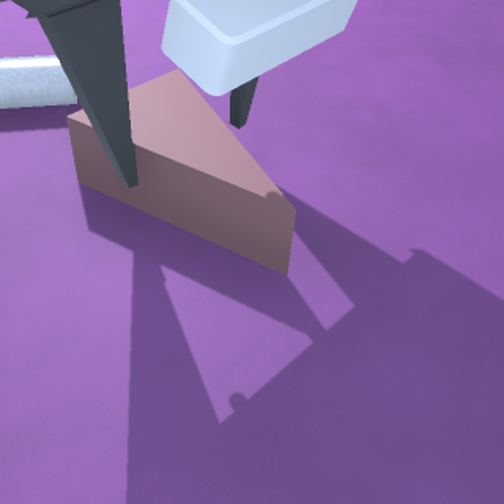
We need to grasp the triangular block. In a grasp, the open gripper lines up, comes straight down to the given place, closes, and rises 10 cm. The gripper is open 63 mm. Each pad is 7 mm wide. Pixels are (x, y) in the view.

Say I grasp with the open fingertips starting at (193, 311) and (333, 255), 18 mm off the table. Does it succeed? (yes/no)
no
